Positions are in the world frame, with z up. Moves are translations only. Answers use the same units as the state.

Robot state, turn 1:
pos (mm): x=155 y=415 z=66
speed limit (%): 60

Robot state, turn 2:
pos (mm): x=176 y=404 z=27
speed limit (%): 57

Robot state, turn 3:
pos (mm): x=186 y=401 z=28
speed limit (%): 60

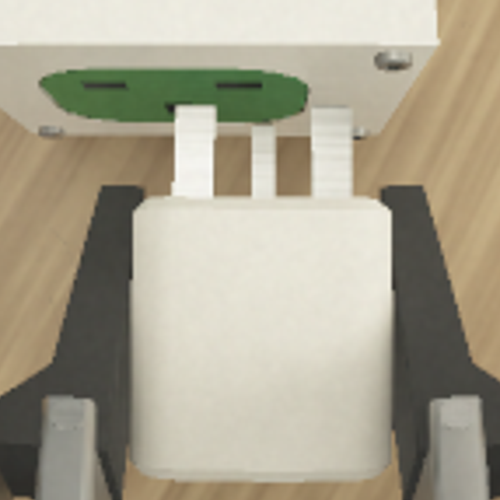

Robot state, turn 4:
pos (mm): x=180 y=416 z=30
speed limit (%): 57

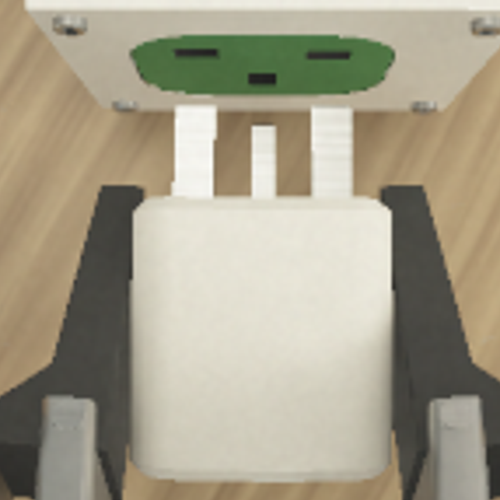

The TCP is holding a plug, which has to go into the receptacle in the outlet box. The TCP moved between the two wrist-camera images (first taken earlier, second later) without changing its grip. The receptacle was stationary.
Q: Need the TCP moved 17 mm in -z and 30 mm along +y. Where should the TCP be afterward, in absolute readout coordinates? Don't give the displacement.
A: x=180 y=446 z=13
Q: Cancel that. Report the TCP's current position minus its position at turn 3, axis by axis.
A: x=-6 y=15 z=2
